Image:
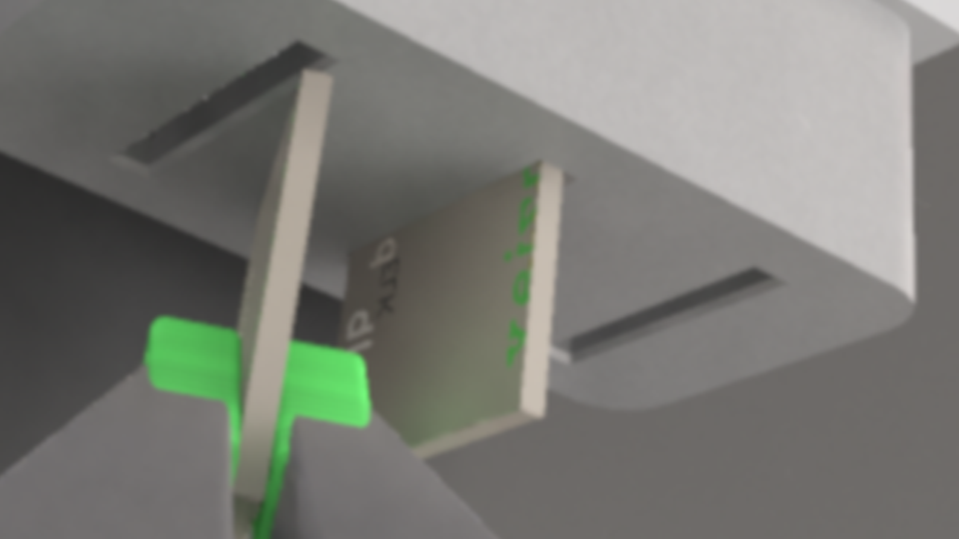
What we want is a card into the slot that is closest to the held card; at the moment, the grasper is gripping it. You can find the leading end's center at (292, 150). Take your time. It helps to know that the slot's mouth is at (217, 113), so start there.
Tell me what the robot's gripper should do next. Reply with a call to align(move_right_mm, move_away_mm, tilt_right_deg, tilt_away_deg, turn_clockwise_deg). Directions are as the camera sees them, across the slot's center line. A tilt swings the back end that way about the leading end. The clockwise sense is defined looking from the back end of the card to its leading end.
align(-6.0, -3.3, 1, 1, 27)

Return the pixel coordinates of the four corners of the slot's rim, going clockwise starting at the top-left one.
(117, 160), (298, 45), (329, 60), (146, 172)

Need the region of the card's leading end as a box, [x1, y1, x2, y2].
[257, 67, 333, 223]

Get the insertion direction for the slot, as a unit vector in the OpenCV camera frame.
[0.14, -0.86, 0.50]

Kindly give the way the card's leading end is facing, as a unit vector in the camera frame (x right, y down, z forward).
[0.16, -0.85, 0.51]

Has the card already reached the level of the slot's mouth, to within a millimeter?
yes

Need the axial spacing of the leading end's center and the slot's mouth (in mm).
0.3 mm

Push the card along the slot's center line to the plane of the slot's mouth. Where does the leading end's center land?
(293, 147)
